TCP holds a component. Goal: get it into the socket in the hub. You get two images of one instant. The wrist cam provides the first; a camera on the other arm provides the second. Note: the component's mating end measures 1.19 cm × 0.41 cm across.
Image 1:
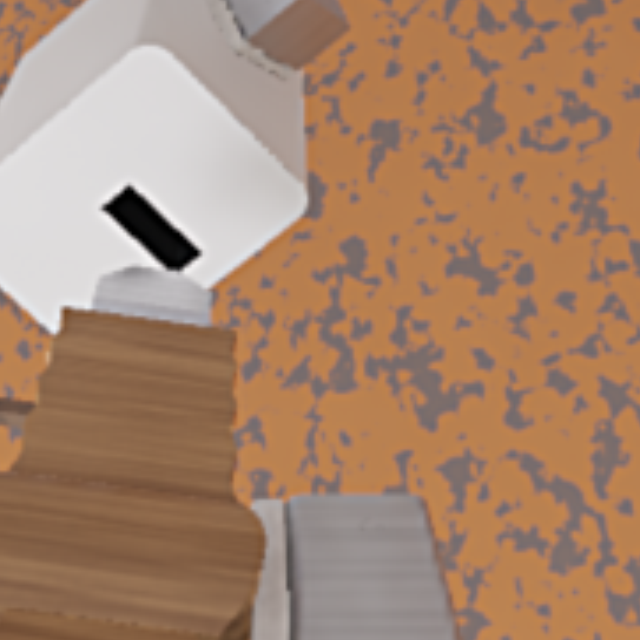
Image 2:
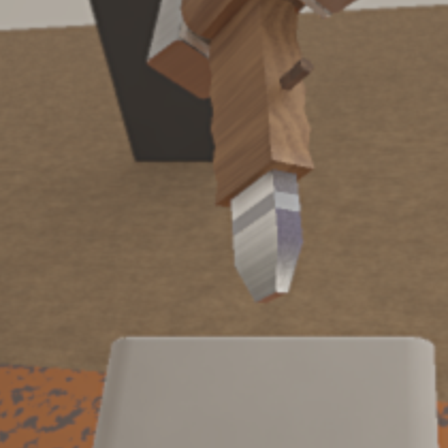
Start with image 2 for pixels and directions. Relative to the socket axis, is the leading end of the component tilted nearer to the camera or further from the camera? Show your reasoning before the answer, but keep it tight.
Leading end at x=271, y=297
50 mm back along its center line: x=249, y=11
If it were straight, that would be at x=291, y=28
The difference has a component of 15.8 px nearer to the camera
At about 3.97 px/mm, that's 15.8 / 3.97 = 4.0 mm
Its rear end leans asin(4.0 / 50) = 5° that way, so its leading end points further from the camera
So: Further
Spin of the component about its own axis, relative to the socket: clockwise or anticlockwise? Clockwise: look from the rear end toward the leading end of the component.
Anticlockwise
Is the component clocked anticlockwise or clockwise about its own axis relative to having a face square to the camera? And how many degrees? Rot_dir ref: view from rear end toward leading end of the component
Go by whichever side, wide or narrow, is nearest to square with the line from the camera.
33 degrees anticlockwise
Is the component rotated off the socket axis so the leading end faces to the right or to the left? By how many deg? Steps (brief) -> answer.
Leading end at x=271, y=297
50 mm back along its center line: x=249, y=11
If it were straight, that would be at x=291, y=28
The difference has a component of 42.2 px to the left
At about 5.87 px/mm, that's 42.2 / 5.87 = 7.2 mm
Its rear end leans asin(7.2 / 50) = 8° that way, so its leading end points to the right
So: 8 degrees right
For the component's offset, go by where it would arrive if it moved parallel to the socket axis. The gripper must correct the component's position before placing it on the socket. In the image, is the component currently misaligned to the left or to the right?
To the left
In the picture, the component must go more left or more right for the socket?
More right
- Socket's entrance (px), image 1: x=152, y=230
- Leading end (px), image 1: x=156, y=276
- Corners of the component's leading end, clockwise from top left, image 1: x=133, y=265, x=182, y=272, x=179, y=288, x=130, y=281
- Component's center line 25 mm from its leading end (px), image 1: x=138, y=394
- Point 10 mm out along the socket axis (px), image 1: x=143, y=278
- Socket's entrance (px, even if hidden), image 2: x=280, y=380
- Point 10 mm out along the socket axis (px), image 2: x=285, y=309
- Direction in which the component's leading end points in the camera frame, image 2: [0.13, 0.91, -0.40]
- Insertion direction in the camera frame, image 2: [0.00, 0.87, -0.50]
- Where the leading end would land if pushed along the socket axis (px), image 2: x=265, y=380
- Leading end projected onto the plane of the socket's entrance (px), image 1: x=165, y=220
